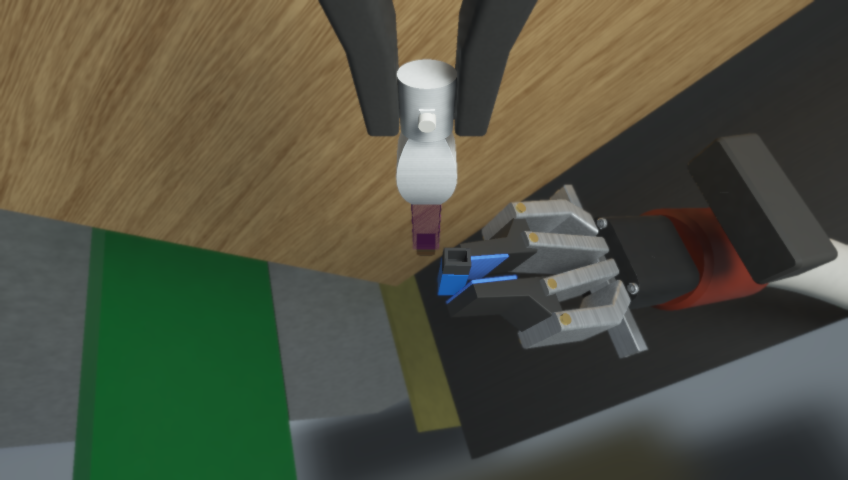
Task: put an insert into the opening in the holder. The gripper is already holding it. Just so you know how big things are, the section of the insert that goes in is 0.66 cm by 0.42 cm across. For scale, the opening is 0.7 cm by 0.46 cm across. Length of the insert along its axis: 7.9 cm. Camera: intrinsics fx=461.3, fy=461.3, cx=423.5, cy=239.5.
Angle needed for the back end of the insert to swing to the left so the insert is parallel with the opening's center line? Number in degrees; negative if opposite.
-3.3

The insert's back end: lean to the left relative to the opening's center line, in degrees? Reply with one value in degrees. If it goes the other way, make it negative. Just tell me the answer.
3.3

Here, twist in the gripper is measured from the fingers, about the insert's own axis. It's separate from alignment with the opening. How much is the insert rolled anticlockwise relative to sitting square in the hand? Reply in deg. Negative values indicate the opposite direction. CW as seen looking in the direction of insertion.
0.0

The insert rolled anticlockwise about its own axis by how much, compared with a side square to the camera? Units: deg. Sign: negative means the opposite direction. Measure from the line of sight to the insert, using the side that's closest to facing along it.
0.5
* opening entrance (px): [457, 256]
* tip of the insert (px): [425, 252]
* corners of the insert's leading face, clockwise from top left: [419, 248], [432, 248], [432, 255], [419, 255]
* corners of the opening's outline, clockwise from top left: [447, 250], [466, 250], [467, 261], [448, 261]
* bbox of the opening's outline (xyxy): [447, 250, 467, 261]
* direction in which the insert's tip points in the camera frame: [0.00, 0.51, 0.86]
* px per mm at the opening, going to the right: 2.8

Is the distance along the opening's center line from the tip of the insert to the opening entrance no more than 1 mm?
yes
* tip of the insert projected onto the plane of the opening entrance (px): [425, 252]
